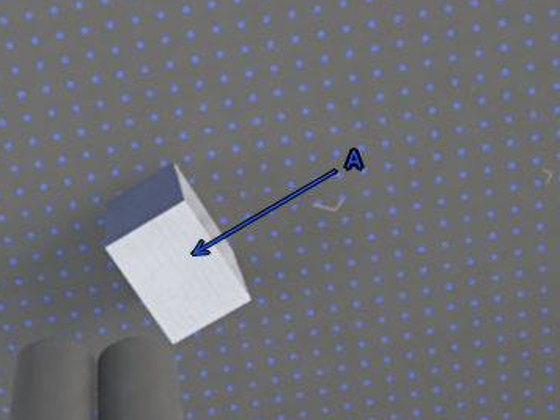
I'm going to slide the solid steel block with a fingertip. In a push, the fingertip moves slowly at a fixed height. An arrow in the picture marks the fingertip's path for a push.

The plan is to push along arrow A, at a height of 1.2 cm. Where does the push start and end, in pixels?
From (334, 171) to (194, 253)

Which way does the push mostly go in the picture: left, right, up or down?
left

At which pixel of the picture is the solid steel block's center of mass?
(173, 249)

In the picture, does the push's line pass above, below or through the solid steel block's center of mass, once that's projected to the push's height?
Below it

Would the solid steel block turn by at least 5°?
Yes.
